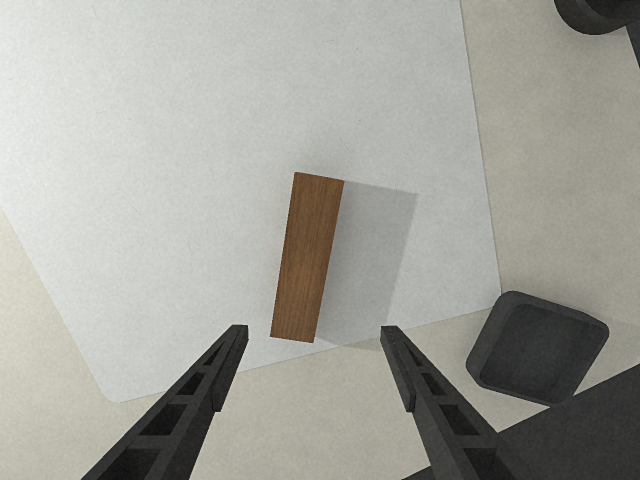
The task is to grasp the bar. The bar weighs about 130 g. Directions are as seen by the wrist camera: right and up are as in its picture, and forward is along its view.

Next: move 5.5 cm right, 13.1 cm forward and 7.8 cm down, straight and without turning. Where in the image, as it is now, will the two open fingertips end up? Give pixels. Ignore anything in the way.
[349, 375] and [413, 375]

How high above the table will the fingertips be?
7.1 cm

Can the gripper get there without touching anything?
Yes
